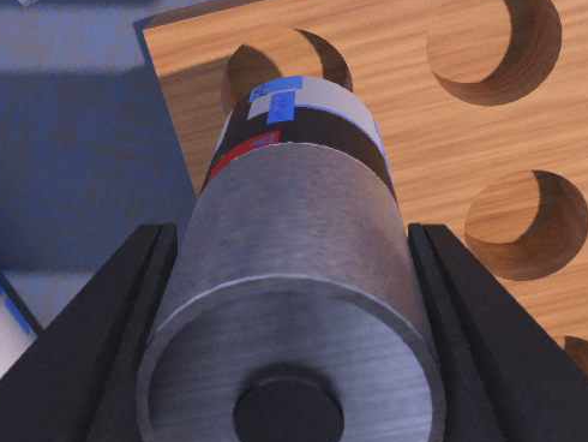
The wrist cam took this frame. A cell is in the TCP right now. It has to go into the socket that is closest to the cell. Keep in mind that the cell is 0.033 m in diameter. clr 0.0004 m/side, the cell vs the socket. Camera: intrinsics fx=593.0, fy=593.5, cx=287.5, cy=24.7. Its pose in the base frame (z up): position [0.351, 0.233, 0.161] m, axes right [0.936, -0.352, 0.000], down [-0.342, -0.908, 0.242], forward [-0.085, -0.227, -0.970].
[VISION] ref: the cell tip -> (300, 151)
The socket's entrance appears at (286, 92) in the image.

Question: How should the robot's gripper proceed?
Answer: Swing the cell's back end 2 deg to the right, pivoting on its tip. Shift the cell 2.8 mm to the left and 1.4 mm nearer to the camera. Then guide it straight in.

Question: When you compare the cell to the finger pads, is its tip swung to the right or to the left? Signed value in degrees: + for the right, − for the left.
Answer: 2

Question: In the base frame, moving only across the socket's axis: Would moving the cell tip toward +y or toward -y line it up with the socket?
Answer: +y

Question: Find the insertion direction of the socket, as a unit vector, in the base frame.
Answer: [0.00, 0.00, -1.00]

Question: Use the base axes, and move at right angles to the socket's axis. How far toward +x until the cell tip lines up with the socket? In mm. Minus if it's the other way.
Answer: -2.2

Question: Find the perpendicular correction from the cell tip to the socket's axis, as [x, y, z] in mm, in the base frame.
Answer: [-2.2, 2.2, 0.0]

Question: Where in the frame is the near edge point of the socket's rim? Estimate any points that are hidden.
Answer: (285, 28)

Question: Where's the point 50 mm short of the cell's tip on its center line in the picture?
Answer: (292, 335)

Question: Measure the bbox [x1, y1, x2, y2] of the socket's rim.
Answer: [220, 28, 352, 153]

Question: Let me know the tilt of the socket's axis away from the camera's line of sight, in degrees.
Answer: 20 deg

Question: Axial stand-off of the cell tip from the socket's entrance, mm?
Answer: 30.9 mm

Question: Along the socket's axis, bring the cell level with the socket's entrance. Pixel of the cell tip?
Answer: (297, 97)

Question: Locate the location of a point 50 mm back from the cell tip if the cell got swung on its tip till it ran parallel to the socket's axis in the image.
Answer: (308, 335)
